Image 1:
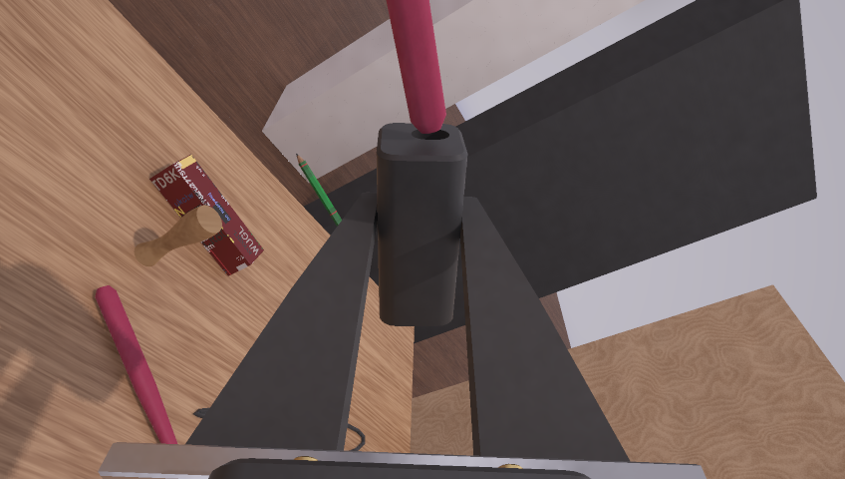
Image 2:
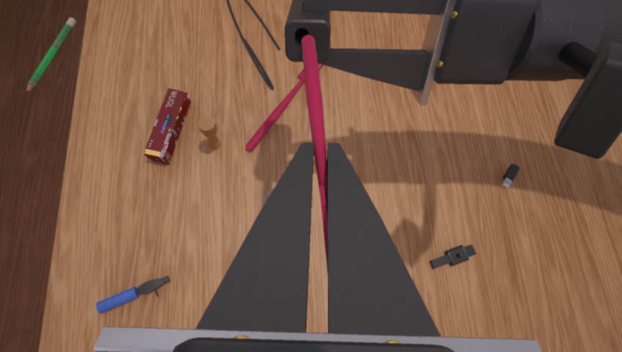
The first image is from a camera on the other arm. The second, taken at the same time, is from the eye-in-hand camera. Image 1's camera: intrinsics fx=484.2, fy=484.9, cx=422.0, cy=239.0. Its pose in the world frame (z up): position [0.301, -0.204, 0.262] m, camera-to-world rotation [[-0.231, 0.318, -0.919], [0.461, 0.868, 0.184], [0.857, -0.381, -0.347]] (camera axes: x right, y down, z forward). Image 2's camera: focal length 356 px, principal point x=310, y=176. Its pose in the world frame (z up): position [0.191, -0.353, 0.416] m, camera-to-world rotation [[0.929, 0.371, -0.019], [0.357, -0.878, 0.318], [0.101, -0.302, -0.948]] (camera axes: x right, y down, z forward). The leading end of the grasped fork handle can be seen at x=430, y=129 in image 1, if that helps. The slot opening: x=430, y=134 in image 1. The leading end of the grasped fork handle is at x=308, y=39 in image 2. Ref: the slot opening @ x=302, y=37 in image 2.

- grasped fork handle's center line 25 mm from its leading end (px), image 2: x=310, y=62
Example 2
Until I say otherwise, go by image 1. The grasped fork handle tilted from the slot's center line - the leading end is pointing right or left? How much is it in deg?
12° right
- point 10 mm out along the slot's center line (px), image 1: x=431, y=102
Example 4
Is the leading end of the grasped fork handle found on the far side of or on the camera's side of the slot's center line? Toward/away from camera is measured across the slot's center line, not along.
camera's side
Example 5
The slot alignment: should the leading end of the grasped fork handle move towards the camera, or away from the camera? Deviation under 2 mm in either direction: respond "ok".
away
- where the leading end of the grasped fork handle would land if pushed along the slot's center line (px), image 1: x=429, y=138
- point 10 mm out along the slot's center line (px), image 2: x=301, y=42
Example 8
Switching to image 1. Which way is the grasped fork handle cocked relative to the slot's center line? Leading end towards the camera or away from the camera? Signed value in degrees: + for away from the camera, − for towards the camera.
6
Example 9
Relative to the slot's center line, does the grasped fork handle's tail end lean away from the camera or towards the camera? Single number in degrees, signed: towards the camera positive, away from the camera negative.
6
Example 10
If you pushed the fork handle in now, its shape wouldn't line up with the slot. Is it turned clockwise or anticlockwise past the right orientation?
It's turned anticlockwise past it.
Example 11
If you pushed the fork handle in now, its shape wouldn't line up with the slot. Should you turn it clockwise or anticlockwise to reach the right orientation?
Turn it clockwise.
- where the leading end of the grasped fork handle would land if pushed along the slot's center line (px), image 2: x=308, y=38
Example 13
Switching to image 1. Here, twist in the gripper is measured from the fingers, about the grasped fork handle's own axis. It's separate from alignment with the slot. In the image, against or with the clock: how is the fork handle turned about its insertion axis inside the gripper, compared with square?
against the clock
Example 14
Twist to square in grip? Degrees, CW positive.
+10°
